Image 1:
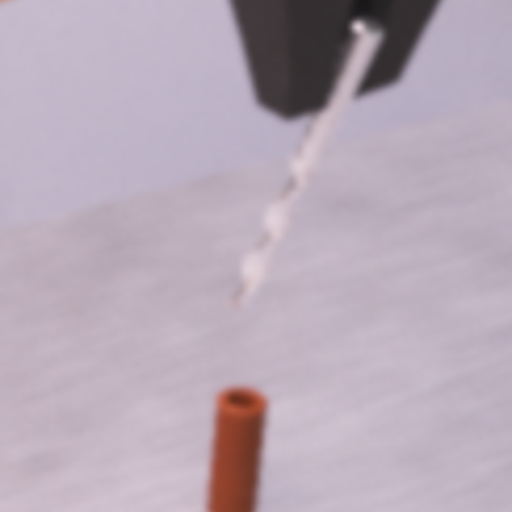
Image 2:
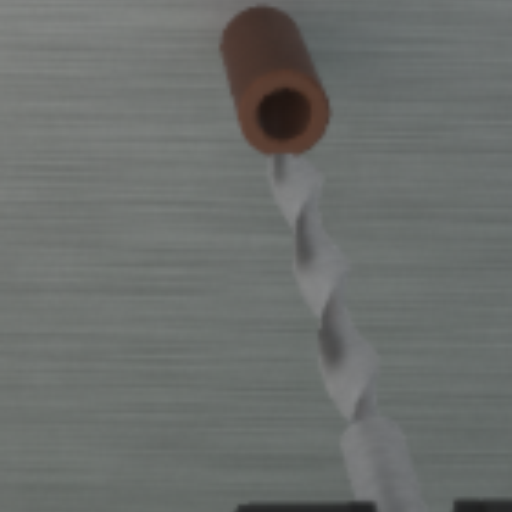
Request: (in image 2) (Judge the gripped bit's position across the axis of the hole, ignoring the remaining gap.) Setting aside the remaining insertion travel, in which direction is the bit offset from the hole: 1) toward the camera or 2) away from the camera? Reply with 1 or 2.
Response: 1
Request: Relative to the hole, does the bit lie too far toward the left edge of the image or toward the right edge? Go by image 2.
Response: It lies too far toward the left edge.
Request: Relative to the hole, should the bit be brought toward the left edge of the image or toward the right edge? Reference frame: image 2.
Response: It should be brought toward the right edge.
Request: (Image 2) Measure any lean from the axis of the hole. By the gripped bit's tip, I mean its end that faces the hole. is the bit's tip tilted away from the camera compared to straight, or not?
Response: no
